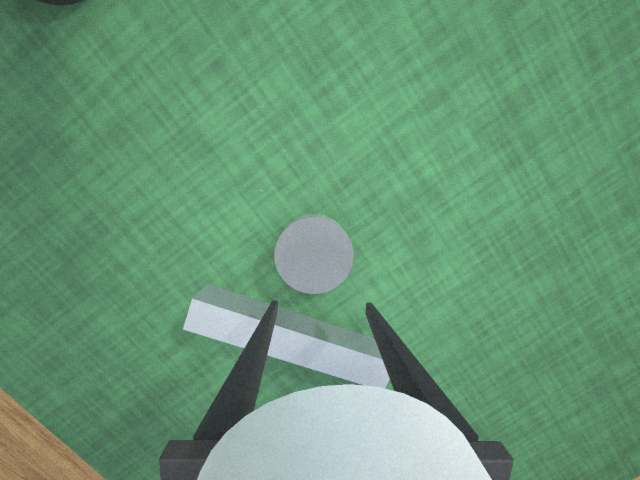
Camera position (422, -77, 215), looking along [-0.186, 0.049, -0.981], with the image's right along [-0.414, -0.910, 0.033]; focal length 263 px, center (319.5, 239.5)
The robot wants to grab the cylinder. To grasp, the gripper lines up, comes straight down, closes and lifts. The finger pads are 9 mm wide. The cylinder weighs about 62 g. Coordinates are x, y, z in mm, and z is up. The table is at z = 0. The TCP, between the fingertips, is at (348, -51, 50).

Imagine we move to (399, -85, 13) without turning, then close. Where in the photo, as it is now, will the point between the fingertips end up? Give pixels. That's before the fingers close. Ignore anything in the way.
(333, 212)

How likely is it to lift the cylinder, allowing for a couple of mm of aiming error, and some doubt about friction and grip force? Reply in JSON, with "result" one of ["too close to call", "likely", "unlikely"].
{"result": "unlikely"}
